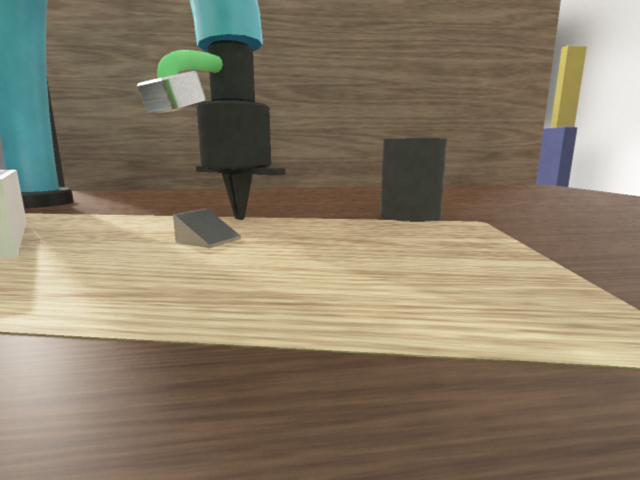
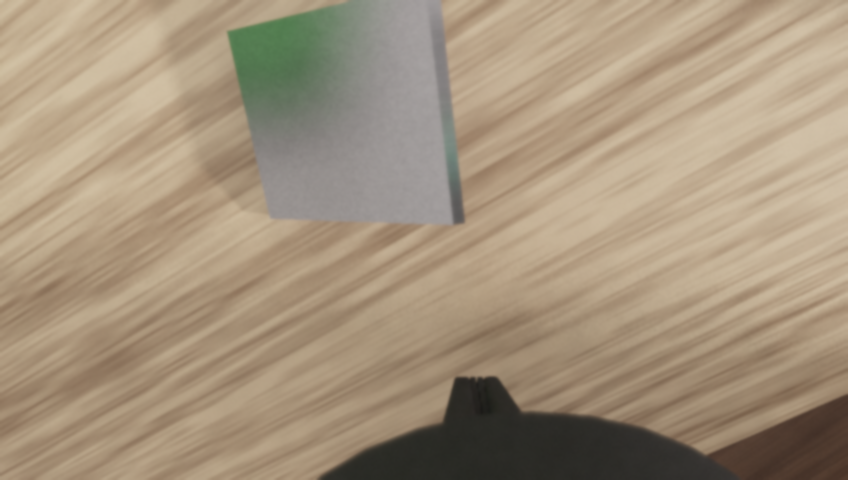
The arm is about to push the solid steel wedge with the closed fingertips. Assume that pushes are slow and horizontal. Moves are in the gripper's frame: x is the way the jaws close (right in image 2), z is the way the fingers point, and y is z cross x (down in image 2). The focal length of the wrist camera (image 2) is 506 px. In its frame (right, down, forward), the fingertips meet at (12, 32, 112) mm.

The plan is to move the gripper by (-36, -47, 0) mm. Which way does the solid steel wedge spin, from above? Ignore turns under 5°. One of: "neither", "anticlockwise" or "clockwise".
clockwise
